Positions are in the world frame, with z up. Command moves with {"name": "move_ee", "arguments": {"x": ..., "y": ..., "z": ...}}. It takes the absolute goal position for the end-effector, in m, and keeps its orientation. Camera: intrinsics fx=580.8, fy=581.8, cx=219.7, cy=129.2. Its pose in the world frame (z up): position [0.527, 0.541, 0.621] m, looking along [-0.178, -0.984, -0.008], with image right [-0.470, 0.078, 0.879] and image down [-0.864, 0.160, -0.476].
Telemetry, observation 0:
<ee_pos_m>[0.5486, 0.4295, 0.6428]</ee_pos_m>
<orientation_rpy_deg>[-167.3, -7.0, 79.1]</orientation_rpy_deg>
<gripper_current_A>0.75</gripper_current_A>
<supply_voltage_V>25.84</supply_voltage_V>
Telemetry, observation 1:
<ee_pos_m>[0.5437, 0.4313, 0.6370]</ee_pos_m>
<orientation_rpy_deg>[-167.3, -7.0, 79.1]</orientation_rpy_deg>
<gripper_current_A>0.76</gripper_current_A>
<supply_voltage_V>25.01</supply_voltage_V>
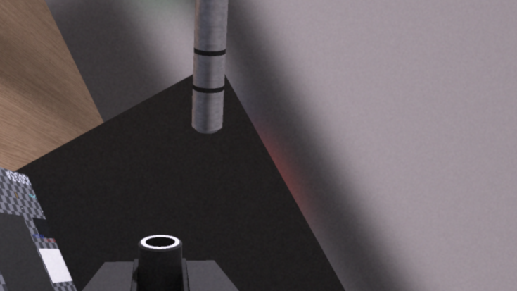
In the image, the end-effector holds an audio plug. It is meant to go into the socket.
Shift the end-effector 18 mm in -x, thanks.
{"name": "move_ee", "arguments": {"x": 0.5257, "y": 0.4313, "z": 0.6370}}

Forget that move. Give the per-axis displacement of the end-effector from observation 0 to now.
[-0.0049, 0.0018, -0.0058]

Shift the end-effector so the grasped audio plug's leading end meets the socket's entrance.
{"name": "move_ee", "arguments": {"x": 0.5242, "y": 0.4220, "z": 0.6149}}
